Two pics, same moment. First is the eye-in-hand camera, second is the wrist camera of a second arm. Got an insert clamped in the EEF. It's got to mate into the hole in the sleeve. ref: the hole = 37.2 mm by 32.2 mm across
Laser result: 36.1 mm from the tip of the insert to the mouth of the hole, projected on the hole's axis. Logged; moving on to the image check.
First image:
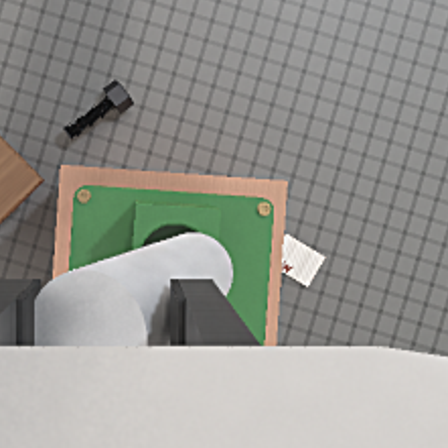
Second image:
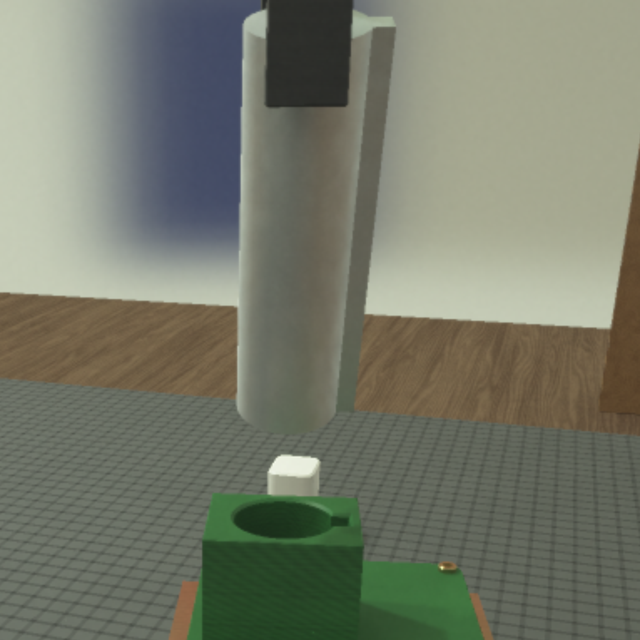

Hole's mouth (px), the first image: (174, 260)
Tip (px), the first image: (194, 271)
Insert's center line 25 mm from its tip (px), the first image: (178, 281)
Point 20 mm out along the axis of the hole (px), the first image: (177, 266)
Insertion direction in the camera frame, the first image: [0.00, 0.00, 1.00]
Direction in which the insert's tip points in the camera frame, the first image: [0.32, 0.00, 0.95]
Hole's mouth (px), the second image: (283, 517)
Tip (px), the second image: (286, 404)
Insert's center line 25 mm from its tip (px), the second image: (290, 335)
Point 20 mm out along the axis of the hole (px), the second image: (285, 459)
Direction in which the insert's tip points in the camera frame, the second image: [0.03, 0.75, 0.66]
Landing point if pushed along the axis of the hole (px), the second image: (282, 510)
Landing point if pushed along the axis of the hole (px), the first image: (187, 260)
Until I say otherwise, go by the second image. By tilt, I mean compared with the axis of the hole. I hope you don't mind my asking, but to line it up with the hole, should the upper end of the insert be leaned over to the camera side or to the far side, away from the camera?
Far side
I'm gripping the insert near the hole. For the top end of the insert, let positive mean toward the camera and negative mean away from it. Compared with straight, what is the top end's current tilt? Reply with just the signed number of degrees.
18
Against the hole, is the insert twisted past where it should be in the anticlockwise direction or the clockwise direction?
anticlockwise
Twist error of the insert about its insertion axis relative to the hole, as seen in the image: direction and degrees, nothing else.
counterclockwise 4°
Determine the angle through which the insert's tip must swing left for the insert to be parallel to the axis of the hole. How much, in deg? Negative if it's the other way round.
-1
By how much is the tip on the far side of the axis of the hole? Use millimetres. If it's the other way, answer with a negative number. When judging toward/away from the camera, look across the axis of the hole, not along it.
5.8
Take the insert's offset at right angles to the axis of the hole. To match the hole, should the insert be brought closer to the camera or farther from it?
Closer
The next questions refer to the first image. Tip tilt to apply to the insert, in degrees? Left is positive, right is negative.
+19°
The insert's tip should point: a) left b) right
a
